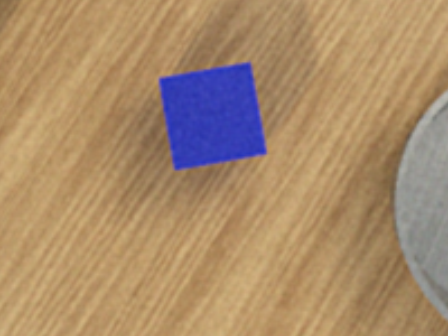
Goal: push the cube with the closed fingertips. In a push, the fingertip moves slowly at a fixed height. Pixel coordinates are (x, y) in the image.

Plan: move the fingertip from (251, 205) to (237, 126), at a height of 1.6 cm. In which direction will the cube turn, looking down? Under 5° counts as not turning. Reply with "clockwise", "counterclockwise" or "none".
counterclockwise
